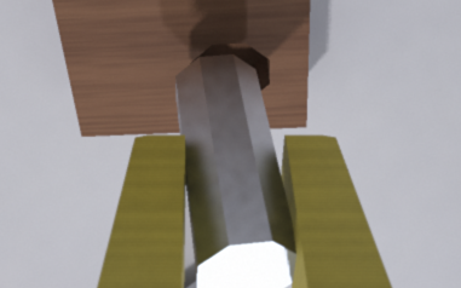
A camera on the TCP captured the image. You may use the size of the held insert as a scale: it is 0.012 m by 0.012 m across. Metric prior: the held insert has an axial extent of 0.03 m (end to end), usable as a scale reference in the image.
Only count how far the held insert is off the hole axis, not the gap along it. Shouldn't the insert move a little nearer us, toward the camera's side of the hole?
No
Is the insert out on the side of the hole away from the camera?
No
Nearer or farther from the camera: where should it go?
farther
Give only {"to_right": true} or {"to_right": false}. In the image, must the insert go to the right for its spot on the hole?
{"to_right": true}
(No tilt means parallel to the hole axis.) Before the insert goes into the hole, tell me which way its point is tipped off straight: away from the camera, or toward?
Toward
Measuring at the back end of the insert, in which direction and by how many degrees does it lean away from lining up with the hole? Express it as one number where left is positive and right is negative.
-6°
